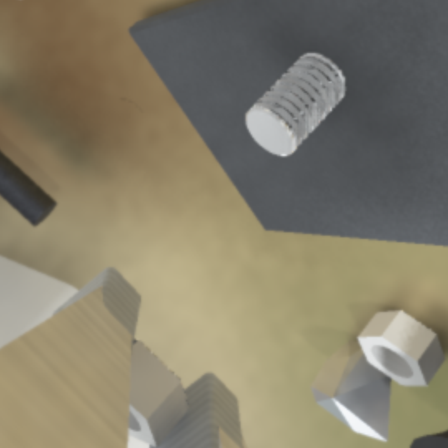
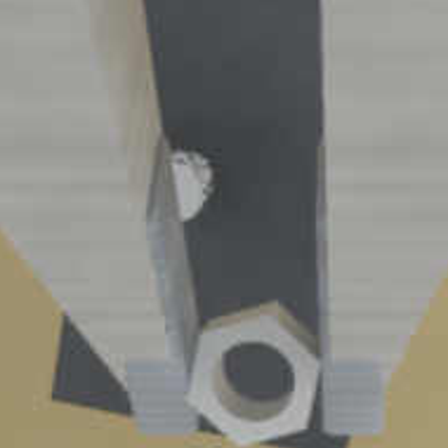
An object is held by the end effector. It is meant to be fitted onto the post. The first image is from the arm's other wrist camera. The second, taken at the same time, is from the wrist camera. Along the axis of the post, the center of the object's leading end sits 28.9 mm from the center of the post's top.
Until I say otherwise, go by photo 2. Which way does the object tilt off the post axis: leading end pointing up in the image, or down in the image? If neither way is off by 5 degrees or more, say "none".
none
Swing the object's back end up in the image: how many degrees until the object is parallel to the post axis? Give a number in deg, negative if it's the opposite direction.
-4
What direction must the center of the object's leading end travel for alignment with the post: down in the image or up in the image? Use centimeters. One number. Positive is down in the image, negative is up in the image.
-1.36
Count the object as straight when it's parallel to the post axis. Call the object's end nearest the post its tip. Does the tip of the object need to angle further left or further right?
Further left
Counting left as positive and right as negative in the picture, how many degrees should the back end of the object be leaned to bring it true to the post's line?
-3°
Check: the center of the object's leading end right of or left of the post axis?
right
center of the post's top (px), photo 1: (268, 133)
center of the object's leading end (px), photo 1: (150, 369)
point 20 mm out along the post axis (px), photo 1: (166, 241)
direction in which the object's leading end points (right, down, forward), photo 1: [0.64, -0.63, 0.44]
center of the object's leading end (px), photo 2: (261, 364)
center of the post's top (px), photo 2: (172, 193)
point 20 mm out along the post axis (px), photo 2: (146, 226)
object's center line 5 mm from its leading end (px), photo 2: (255, 377)
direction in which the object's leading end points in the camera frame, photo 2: [0.05, -0.25, 0.97]
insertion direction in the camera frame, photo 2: [0.00, -0.32, 0.95]
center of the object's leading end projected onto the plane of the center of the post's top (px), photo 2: (277, 294)
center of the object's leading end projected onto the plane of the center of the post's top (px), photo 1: (279, 222)
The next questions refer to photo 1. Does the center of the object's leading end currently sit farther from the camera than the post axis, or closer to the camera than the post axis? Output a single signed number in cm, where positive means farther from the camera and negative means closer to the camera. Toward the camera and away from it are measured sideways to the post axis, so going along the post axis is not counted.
1.66
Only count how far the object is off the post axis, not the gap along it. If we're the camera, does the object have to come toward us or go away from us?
toward us
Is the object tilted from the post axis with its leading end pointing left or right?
right
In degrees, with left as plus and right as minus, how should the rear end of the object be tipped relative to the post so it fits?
-2°
